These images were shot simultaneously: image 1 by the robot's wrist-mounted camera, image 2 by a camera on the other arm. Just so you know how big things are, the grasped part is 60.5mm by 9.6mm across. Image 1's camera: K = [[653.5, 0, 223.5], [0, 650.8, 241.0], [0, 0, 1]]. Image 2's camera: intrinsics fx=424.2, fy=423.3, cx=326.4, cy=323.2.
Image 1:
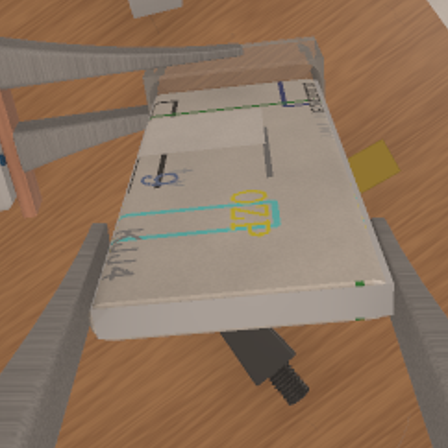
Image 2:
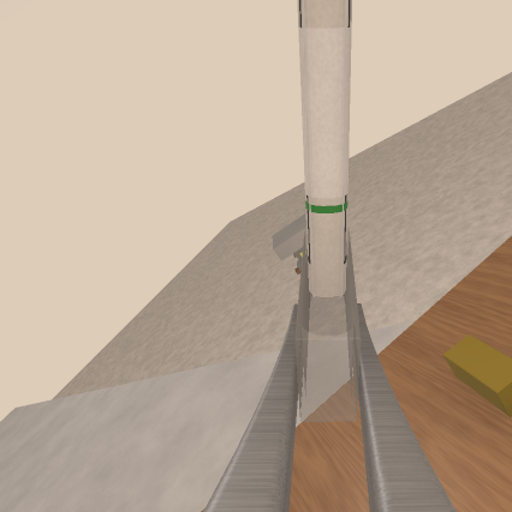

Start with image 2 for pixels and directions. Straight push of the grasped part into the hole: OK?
Yes. It's lined up and straight, so push it straight in.
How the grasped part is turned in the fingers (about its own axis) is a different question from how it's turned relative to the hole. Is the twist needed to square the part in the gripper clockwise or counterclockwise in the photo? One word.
clockwise
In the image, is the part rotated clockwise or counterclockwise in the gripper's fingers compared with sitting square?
counterclockwise
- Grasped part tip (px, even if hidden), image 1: (235, 98)
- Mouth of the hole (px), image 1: (234, 90)
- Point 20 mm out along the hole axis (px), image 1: (235, 108)
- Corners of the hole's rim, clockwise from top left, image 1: (147, 80), (319, 62), (321, 99), (153, 117)
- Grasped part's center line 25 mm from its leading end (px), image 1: (235, 123)
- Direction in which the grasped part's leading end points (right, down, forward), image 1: [0.01, -0.52, 0.86]
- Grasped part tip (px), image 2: (327, 244)
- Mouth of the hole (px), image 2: (327, 272)
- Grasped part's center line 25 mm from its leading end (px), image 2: (326, 162)
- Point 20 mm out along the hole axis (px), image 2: (326, 213)
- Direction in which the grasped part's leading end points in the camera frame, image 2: [0.01, 0.79, 0.61]
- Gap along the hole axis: 10 mm
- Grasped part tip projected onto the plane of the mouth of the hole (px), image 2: (327, 271)
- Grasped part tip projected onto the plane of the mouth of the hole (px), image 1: (235, 90)
